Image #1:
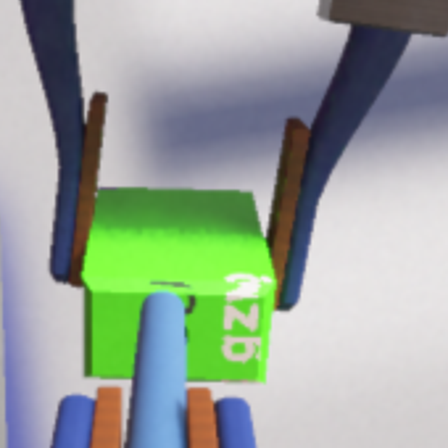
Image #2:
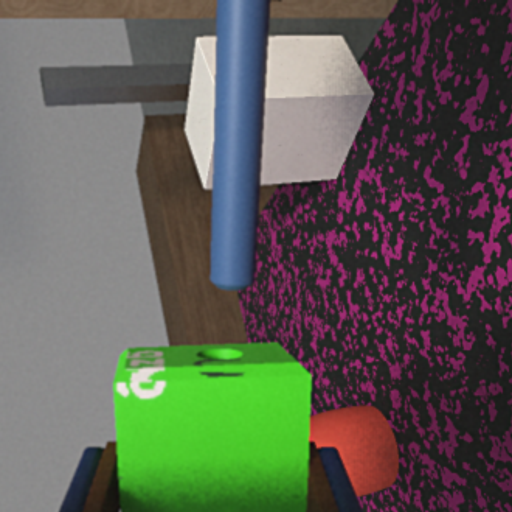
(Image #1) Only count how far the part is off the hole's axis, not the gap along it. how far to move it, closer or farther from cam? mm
farther, 9.8 mm

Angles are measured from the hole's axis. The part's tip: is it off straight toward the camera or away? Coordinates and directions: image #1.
Away, by 8°.

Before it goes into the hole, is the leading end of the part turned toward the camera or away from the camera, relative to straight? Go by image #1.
away
